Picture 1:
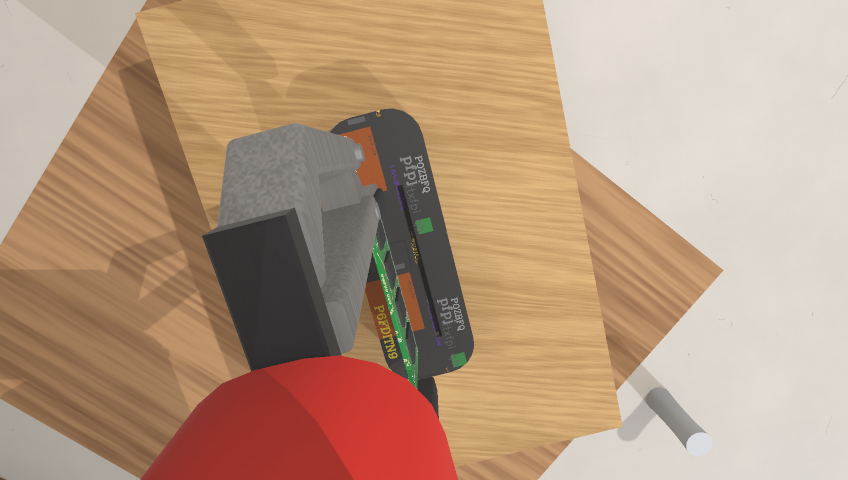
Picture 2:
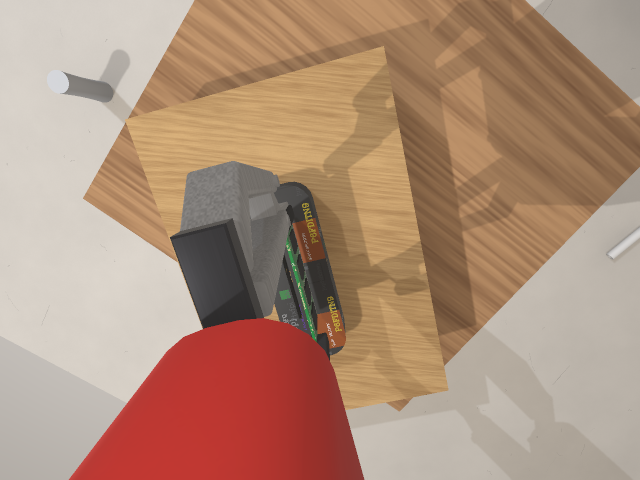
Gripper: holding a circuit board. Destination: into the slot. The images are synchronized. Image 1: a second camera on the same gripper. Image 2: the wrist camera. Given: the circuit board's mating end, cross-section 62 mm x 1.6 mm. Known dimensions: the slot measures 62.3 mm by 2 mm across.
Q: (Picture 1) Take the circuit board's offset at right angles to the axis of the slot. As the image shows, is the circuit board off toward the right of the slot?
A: No

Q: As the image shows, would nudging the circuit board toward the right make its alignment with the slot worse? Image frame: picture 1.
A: No

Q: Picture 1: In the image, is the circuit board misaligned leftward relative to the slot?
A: Yes

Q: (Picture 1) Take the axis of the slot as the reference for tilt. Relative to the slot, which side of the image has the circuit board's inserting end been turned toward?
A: Right

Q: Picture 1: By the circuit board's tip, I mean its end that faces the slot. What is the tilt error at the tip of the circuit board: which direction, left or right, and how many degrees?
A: Right, 2°

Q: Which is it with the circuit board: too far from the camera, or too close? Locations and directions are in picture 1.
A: Too far from the camera, 5 mm.
